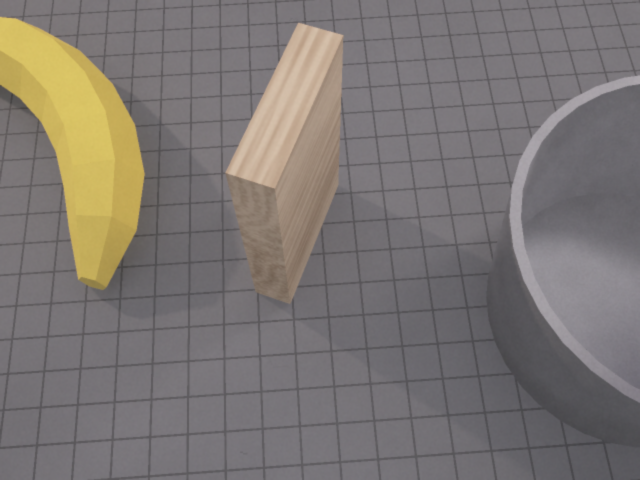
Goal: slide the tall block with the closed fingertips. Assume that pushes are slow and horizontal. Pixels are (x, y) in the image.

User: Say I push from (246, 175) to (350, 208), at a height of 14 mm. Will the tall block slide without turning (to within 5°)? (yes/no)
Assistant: no
